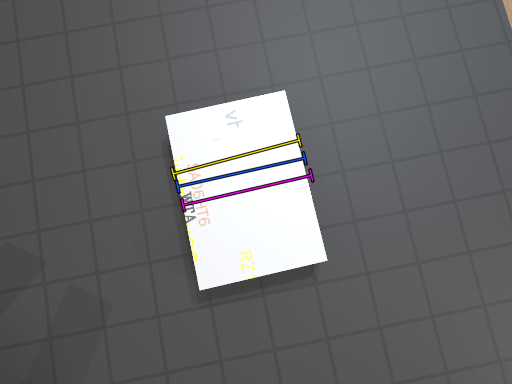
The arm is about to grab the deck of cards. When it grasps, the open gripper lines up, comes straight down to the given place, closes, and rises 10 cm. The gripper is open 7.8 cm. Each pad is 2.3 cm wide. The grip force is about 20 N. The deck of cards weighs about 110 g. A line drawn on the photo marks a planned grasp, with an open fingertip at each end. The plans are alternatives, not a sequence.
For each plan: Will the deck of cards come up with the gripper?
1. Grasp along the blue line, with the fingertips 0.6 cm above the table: Yes
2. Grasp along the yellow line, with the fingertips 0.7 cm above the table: Yes
